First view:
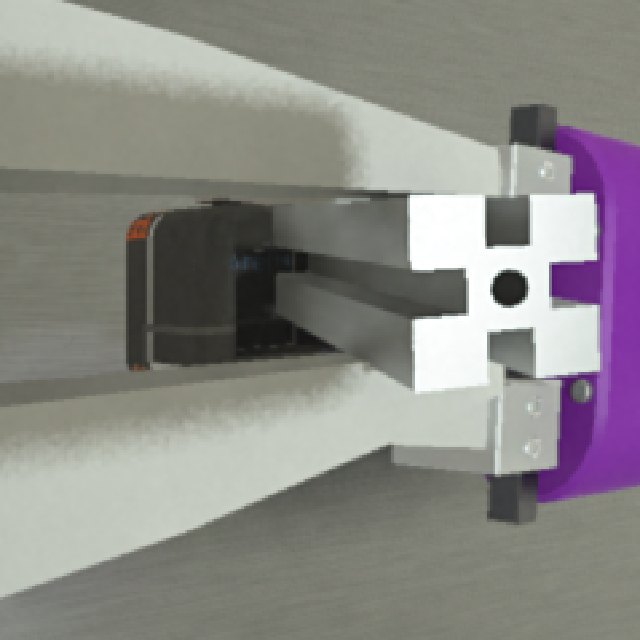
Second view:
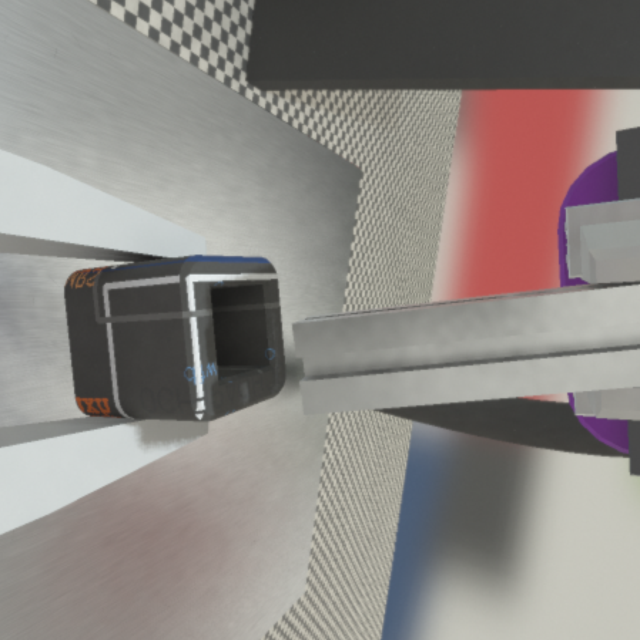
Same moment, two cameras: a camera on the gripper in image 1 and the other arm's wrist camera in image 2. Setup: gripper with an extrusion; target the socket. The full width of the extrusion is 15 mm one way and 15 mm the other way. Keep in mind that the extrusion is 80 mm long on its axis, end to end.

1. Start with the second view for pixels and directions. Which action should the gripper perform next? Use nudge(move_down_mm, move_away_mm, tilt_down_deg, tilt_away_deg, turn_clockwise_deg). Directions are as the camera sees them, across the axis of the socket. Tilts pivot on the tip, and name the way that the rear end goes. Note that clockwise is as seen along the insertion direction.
nudge(-6.3, -0.8, 4, -17, 2)
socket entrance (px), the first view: (293,300)
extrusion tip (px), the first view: (332,257)
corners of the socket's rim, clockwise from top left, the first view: (237,248), (345,247), (346,348), (238,358)
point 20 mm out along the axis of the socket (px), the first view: (360,301)
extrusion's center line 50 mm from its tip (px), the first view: (417,272)
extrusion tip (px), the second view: (307,361)
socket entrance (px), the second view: (245,328)
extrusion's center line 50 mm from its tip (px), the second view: (610,331)
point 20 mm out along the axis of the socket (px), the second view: (343,324)
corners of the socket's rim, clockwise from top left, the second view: (213,286), (266,284), (273,365), (221,380)
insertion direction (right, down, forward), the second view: [-0.90, 0.05, 0.43]
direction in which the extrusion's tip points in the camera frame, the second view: [-0.98, 0.11, 0.16]
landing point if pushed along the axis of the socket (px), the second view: (249,362)
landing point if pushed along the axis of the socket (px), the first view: (292,258)
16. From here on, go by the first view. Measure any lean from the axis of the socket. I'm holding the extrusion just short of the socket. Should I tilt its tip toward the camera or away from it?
Toward the camera.
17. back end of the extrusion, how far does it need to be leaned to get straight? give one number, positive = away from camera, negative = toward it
+17°
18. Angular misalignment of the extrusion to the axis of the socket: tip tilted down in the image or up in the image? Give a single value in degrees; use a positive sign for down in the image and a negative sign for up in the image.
-3
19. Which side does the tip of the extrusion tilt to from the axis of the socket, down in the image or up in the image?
up
